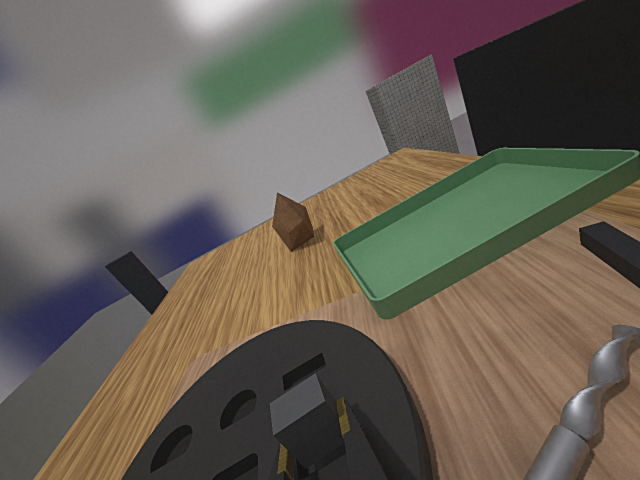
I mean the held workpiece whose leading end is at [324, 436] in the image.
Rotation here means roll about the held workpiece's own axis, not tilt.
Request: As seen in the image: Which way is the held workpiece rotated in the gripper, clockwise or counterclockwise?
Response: counterclockwise

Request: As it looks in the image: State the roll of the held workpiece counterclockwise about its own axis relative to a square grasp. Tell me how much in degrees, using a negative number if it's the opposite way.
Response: 3
